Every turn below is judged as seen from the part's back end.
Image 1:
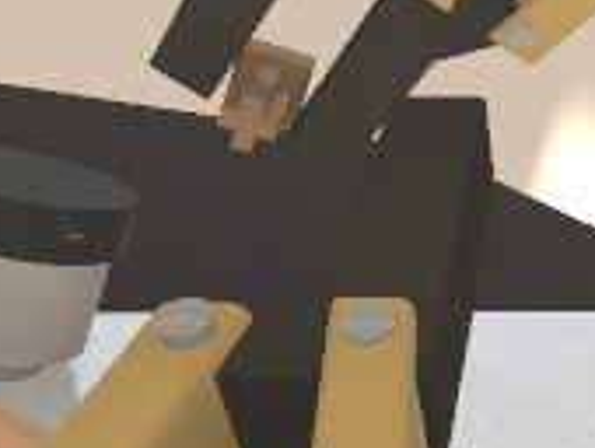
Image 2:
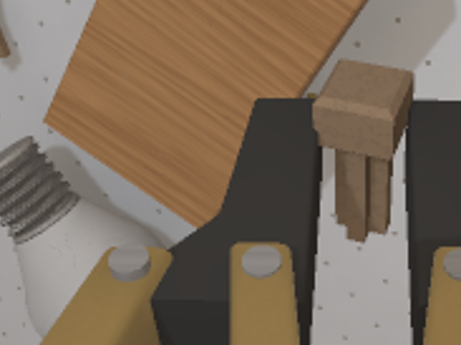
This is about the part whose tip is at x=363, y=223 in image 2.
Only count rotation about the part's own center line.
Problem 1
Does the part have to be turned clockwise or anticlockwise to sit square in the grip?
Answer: anticlockwise
